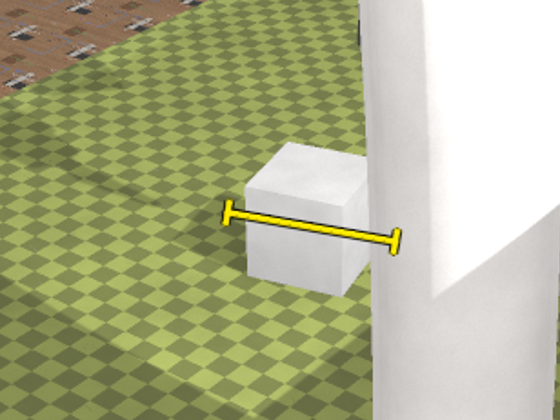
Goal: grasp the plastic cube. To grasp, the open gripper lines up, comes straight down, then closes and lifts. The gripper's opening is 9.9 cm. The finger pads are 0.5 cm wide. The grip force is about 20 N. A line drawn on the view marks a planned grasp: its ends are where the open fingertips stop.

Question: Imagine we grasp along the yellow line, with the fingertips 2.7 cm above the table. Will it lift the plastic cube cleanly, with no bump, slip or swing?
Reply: Yes
